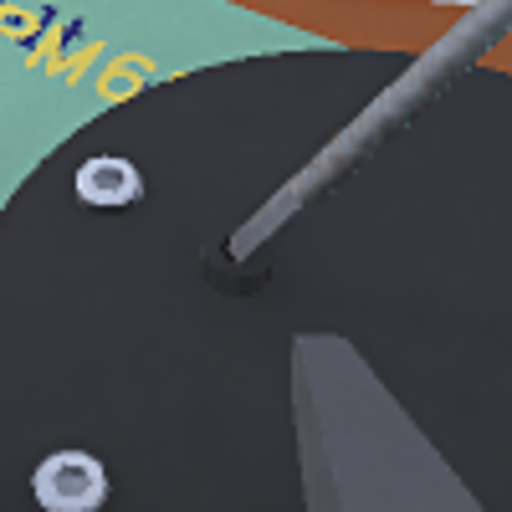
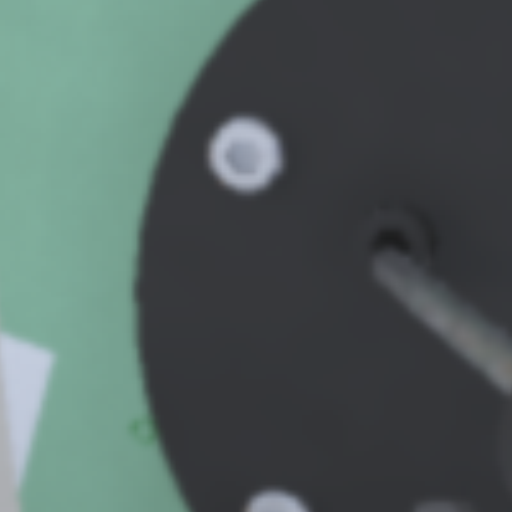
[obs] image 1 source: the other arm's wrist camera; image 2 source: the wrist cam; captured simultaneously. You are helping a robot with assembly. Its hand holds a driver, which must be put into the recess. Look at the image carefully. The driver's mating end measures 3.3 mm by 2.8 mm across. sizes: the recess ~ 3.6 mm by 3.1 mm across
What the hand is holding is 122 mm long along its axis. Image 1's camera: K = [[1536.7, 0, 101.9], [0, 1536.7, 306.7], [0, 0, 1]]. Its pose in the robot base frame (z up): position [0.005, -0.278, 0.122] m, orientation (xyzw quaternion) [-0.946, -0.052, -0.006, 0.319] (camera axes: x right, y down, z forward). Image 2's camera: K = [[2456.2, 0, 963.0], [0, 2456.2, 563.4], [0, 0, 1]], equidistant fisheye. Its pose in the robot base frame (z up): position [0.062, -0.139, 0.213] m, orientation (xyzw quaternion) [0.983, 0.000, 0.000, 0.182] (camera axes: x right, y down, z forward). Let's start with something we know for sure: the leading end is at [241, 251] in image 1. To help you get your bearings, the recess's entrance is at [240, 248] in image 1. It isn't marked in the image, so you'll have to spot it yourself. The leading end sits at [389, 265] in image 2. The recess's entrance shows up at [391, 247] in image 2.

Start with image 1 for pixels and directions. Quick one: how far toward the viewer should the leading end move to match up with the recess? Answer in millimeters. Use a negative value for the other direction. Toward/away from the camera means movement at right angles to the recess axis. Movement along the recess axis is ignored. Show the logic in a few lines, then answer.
Image 1: leading end at [241, 251], recess at [240, 248]
Image 2: leading end at [389, 265], recess at [391, 247]
Let g be the gap along the axis, d the offset away from image 1's camera, and s the offset to the right in image 1
s ≈ 0.1 mm
In image 1 it looks -0.3 mm out along the axis: 0.64 g + 0.77 d = -0.3
In image 2 it looks 1.2 mm out along the axis: 0.32 g - 0.73 d - 0.61 s = 1.2
Solving: g = 1.1 mm, d = -1.3 mm
Final answer: -1.3

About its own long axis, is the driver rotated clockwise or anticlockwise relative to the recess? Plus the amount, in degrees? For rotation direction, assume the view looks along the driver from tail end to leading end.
Unclear from this view: probably between 3 degrees clockwise and 30 degrees anticlockwise. A closer look or another angle would help.

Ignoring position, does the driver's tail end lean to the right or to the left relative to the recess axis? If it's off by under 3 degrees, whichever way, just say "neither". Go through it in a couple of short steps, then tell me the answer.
Leading end at [241, 251]
30 mm back along its center line: [457, 50]
If it were straight, that would be at [287, 1]
The difference has a component of 179.7 px to the right
At about 13.16 px/mm, that's 179.7 / 13.16 = 13.7 mm
Its tail end leans asin(13.7 / 30) = 27° that way, so its leading end points to the left
Final answer: Right
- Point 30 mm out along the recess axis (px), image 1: [285, 1]
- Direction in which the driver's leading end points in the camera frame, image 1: [-0.50, 0.49, 0.72]
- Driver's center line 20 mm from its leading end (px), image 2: [452, 318]
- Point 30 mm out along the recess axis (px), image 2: [302, 343]
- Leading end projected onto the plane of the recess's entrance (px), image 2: [392, 262]
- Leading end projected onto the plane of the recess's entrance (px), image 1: [239, 259]

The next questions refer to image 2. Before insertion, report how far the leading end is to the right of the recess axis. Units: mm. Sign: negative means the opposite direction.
0.0
